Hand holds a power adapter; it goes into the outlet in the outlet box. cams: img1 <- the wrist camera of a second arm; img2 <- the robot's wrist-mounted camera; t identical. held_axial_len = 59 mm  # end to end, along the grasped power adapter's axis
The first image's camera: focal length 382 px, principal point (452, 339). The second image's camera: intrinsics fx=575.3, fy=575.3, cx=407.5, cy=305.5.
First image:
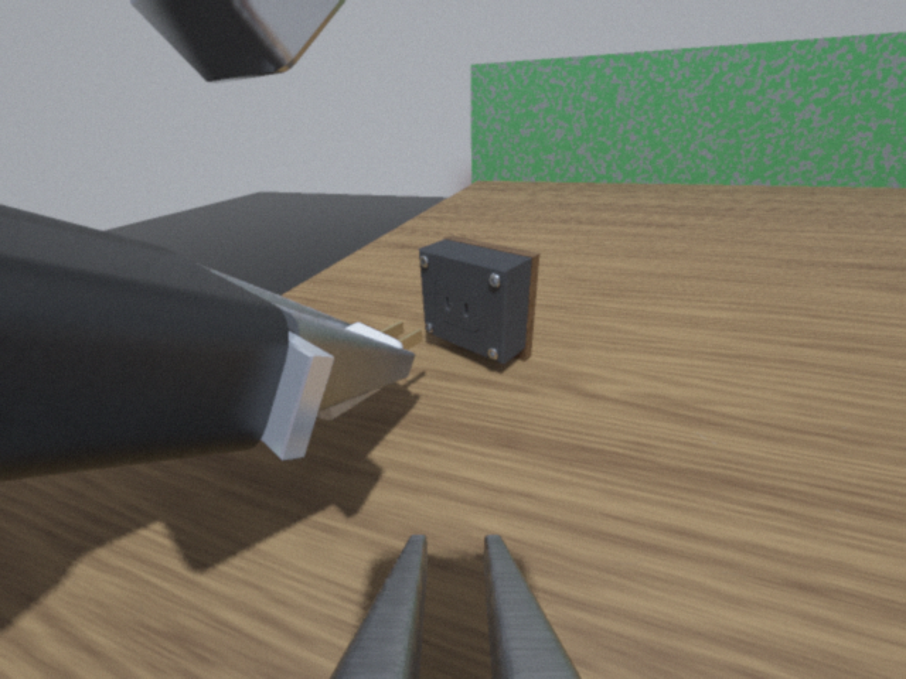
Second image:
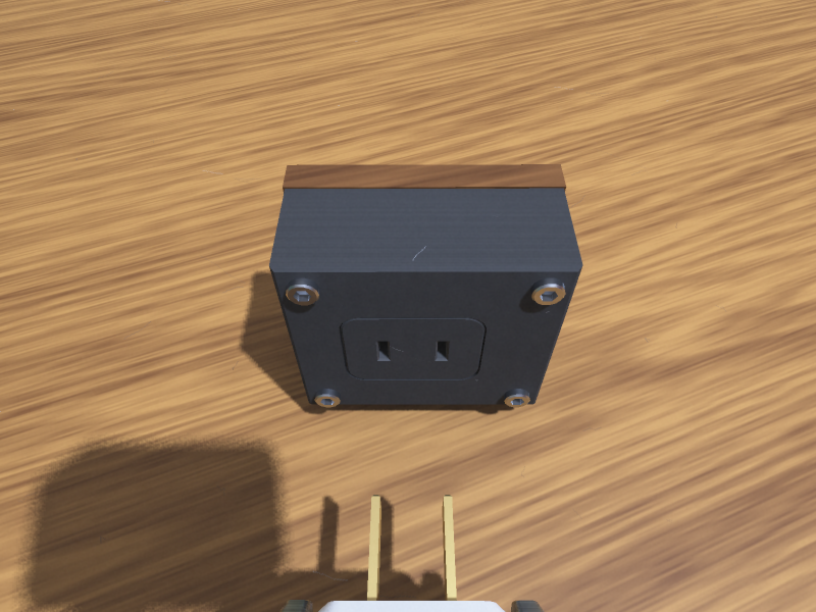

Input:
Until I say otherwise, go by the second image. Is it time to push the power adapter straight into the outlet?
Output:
Yes. It's lined up and straight, so slide it straight in.
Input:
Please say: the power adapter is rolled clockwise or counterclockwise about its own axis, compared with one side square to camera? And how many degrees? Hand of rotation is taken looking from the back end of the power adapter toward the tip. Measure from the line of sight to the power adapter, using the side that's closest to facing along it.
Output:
0°
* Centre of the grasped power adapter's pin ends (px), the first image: (412, 330)
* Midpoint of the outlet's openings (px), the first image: (456, 306)
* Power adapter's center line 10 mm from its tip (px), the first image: (396, 339)
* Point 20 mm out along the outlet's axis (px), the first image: (430, 320)
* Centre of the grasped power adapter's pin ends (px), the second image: (411, 500)
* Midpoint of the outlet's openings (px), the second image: (412, 351)
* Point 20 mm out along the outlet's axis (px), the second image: (412, 437)
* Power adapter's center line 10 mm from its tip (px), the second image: (411, 558)
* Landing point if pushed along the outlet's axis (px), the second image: (411, 351)
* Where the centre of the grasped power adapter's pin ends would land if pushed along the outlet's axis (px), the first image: (455, 306)
